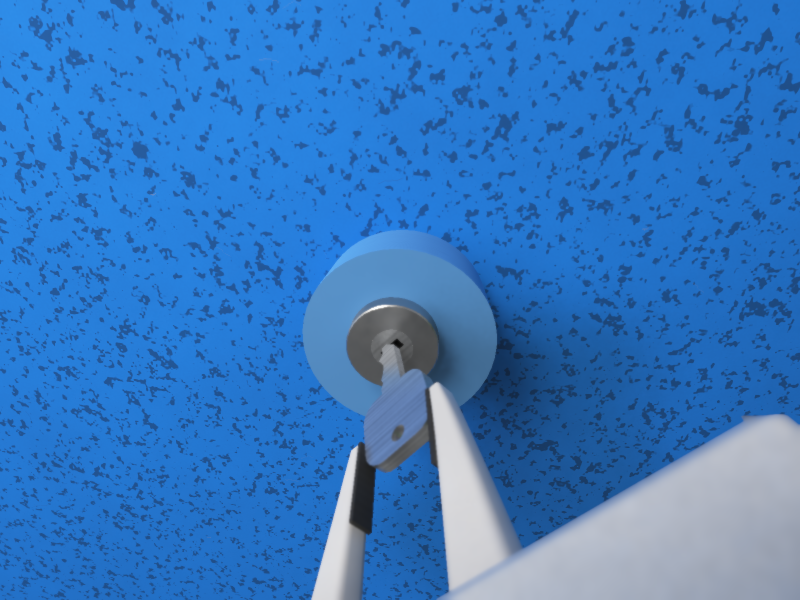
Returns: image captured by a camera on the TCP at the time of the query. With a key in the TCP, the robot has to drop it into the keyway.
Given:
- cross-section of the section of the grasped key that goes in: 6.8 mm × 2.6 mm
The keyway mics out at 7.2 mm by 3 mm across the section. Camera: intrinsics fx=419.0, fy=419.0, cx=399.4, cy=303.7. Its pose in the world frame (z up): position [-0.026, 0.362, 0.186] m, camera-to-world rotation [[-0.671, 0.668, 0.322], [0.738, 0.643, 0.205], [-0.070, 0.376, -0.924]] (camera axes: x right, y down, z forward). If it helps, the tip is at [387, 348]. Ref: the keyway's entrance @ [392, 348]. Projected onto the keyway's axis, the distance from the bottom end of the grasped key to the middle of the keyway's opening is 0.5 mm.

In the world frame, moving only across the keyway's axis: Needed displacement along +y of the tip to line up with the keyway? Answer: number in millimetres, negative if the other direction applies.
1
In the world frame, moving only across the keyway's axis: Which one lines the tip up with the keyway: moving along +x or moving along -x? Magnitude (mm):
-x, 1 mm
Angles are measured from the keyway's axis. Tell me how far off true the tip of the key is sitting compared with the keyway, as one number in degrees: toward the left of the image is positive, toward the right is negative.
12°
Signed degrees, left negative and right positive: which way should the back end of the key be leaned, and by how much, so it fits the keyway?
-12°
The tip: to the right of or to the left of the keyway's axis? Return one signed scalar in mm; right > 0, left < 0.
-1
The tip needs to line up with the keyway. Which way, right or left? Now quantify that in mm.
right, 1 mm
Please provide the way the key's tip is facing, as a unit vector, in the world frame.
[0.08, -0.19, -0.98]
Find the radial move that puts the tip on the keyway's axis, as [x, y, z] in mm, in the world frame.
[-0.8, 1.1, 0.0]
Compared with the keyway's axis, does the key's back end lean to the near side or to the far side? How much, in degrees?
far side, 2°
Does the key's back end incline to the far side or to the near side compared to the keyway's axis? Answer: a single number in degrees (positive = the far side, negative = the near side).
2
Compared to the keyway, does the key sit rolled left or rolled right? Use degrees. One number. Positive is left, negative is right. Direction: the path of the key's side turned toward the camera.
0
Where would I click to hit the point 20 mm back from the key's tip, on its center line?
[394, 389]
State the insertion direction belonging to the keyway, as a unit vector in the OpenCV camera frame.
[0.07, -0.38, 0.92]
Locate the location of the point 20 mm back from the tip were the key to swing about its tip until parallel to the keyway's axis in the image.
[379, 385]
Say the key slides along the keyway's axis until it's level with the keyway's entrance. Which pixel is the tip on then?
[387, 348]
